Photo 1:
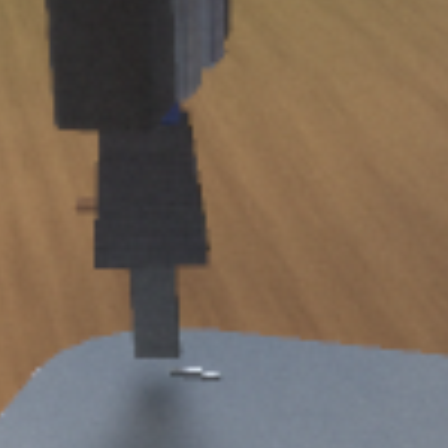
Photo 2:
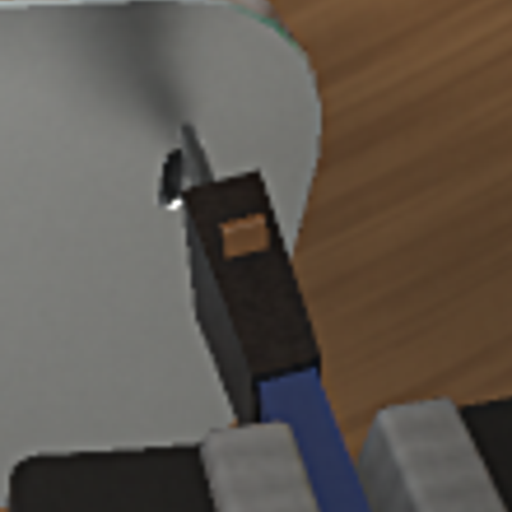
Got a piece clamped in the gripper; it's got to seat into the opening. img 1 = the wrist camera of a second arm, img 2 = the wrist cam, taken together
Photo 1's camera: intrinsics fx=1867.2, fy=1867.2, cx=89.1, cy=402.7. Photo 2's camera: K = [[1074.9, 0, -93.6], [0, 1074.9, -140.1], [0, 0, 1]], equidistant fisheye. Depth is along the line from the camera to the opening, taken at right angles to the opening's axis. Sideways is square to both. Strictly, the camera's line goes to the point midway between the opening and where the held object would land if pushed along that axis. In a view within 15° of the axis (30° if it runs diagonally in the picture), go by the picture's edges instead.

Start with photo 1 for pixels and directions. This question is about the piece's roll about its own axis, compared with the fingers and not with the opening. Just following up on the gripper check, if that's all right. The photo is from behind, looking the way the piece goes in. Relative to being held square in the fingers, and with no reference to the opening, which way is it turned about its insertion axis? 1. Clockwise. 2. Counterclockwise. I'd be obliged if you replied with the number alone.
2
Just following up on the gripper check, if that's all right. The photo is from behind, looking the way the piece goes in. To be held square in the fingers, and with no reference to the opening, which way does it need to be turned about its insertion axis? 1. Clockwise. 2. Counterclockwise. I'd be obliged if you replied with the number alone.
1
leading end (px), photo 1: (157, 356)
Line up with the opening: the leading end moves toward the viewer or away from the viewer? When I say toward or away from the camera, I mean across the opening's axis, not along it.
toward
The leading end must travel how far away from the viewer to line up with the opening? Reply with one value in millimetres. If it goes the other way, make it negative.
-1
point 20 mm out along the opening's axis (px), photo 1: (197, 204)
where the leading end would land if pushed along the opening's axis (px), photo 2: (183, 136)
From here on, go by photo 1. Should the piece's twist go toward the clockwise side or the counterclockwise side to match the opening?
clockwise
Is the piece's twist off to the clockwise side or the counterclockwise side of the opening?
counterclockwise
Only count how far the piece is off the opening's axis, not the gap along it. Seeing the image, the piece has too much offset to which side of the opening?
The left
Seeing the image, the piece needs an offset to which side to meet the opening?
The right
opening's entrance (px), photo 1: (195, 374)
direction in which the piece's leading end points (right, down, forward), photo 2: [0.00, -0.35, 0.94]
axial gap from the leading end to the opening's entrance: 2 mm
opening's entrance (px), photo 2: (173, 179)
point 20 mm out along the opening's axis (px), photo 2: (247, 356)
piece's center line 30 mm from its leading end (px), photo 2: (295, 439)
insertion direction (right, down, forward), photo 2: [-0.06, -0.38, 0.92]
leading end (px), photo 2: (189, 147)
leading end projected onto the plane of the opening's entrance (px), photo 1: (157, 369)
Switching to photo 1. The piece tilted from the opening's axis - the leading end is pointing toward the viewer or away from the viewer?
away
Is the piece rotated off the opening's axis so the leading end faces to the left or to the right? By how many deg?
right, 3°
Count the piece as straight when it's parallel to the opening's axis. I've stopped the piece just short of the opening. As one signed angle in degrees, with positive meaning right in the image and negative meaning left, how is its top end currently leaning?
-3°
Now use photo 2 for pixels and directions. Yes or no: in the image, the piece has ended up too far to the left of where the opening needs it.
No
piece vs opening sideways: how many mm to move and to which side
2 mm, left
